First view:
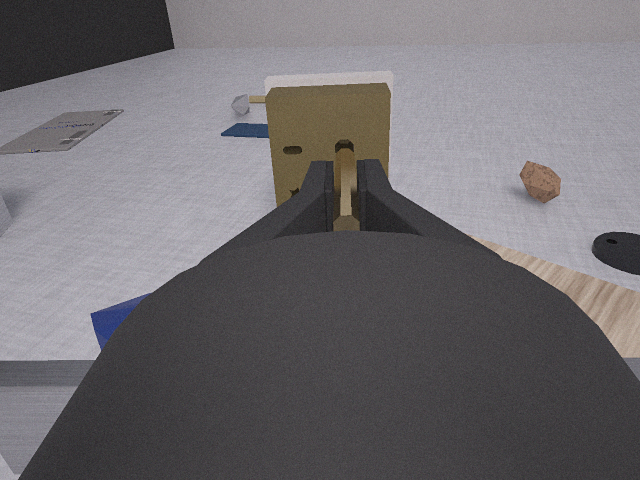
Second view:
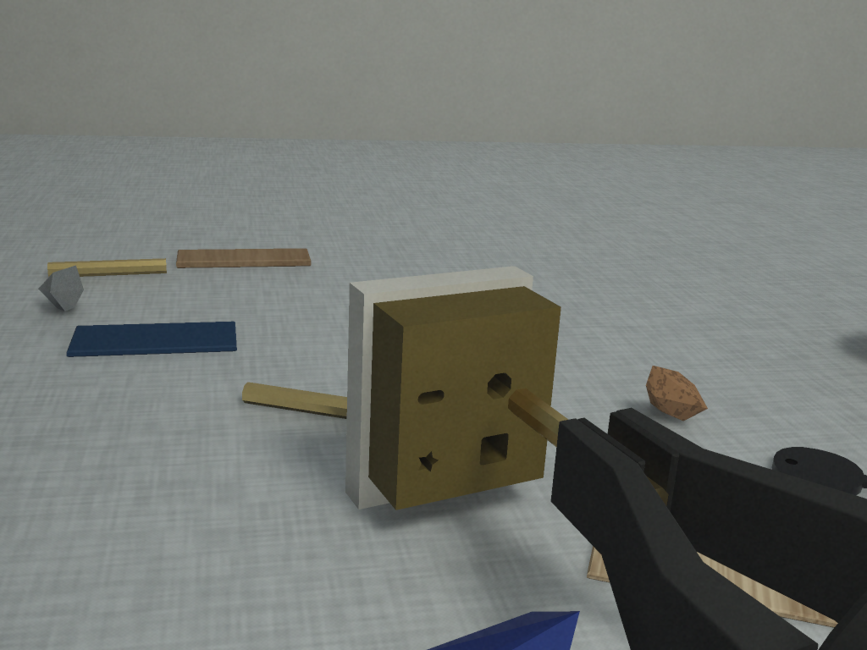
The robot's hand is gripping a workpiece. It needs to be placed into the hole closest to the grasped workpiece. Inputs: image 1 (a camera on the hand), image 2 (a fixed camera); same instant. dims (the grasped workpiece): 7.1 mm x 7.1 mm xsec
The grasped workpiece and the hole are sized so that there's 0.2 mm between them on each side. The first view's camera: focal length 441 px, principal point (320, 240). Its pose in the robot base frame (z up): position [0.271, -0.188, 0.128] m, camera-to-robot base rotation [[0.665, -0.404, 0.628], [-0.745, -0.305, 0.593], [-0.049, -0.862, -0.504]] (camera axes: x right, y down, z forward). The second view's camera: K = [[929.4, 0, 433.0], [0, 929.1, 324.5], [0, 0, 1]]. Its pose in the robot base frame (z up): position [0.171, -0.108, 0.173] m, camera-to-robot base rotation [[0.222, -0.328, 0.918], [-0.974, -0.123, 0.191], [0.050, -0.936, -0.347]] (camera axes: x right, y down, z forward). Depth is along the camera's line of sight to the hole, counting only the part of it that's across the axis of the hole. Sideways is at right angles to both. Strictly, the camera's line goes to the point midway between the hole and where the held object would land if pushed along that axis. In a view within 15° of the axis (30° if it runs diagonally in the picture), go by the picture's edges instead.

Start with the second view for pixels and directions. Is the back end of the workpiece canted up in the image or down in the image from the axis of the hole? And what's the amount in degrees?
0 degrees
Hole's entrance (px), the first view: (344, 148)
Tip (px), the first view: (345, 157)
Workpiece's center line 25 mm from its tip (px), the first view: (345, 183)
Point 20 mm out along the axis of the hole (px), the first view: (344, 166)
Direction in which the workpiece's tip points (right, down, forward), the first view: [0.04, -0.50, 0.86]
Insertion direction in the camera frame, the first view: [0.04, -0.51, 0.86]
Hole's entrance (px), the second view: (499, 386)
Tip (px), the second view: (519, 401)
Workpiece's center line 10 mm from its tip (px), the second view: (540, 416)
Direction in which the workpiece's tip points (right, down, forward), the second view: [-0.45, -0.33, 0.83]
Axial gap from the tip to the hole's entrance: 10 mm
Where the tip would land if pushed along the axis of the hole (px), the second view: (500, 386)
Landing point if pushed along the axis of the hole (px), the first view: (344, 148)
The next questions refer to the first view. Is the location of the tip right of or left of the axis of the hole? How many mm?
0 mm
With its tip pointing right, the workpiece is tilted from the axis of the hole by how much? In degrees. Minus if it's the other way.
0
